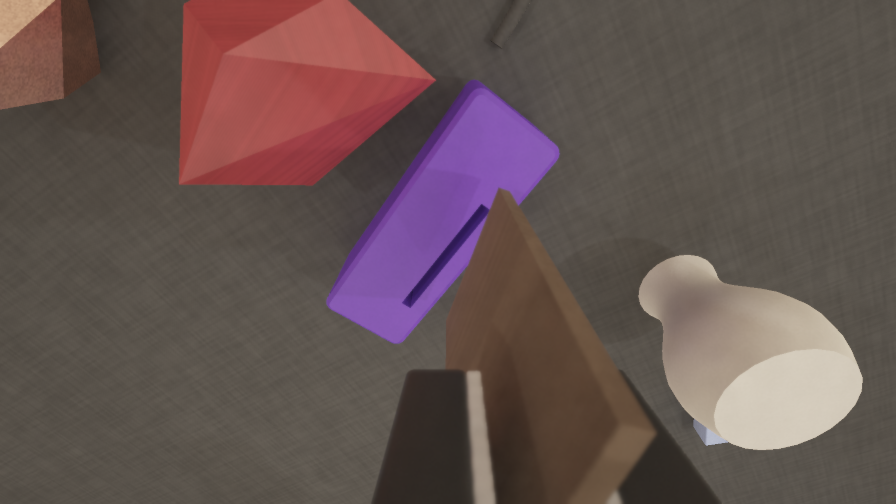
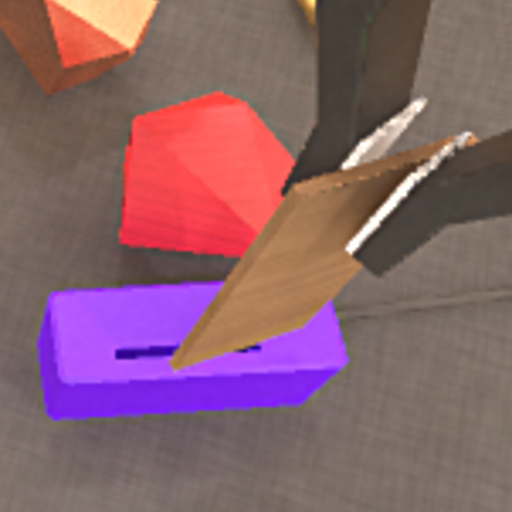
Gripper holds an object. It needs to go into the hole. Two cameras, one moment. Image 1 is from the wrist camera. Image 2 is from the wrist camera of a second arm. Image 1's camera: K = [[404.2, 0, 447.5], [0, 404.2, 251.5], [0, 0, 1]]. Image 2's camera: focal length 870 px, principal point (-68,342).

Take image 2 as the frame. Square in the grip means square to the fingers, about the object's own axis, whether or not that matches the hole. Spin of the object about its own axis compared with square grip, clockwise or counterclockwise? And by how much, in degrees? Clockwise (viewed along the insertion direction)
clockwise, 19°
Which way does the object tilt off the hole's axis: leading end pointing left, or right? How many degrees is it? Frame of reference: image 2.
left, 4°
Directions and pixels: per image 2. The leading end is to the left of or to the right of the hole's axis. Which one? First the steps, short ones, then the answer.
Leading end at (237,344), hole at (187,349)
Gap along the axis ≈ 12.5 mm
Pushed straight in, it lands at (224,360)
Its miss has a component of 35.7 px right
Scale that way ≈ 3.08 px/mm
Offset = 35.7 / 3.08 = 11.6 mm
Answer: right
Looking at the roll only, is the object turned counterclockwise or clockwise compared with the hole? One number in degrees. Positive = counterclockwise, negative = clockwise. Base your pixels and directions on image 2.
17
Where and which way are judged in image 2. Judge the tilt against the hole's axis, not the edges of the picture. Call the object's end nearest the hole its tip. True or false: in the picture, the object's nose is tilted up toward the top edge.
False
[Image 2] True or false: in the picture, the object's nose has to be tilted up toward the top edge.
True
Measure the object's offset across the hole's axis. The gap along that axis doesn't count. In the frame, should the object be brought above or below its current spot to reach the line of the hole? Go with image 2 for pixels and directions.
Above
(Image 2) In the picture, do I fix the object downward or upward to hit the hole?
Fix it upward in the picture.
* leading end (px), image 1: (475,259)
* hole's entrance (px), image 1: (443,259)
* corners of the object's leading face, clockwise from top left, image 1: (498,186), (509,190), (456,323), (446,319)
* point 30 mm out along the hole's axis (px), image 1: (442,309)
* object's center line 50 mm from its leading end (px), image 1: (492,358)
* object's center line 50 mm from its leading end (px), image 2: (308,259)
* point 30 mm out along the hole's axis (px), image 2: (214,309)
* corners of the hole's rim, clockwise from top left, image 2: (114,348), (258,340), (261,350), (116,359)
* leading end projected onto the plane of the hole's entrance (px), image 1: (473,242)
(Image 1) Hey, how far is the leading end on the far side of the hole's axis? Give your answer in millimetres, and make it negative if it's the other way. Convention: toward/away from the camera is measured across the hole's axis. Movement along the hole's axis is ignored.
-6.0
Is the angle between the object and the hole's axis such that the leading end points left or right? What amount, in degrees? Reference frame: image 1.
0°
